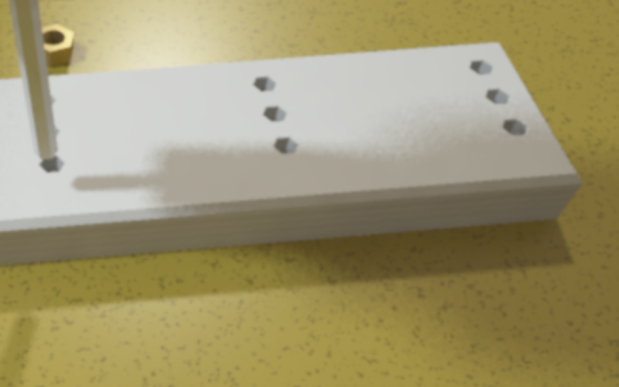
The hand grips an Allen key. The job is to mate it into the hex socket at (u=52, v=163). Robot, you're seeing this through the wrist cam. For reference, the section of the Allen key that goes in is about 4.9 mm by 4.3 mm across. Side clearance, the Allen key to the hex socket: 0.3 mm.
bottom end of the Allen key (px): [46, 152]
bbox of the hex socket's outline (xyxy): [40, 155, 64, 172]
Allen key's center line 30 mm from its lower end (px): [27, 25]
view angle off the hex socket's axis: 45°
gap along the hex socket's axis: 9.5 mm
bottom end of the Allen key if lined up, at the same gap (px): [51, 129]
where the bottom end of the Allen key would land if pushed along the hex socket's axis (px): [47, 185]

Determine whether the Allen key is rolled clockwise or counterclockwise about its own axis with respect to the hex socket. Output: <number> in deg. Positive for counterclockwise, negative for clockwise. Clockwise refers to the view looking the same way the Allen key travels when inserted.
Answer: -6

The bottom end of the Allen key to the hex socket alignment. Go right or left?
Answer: right

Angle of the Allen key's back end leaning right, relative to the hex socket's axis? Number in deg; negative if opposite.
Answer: -5

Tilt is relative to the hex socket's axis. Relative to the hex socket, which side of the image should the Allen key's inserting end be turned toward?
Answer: Left

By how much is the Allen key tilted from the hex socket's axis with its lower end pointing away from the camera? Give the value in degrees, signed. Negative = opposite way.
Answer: 1

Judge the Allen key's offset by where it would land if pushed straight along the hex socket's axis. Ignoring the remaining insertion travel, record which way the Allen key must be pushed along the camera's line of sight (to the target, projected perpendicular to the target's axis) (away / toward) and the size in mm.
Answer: Away, 6.5 mm

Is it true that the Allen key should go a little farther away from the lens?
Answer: Yes
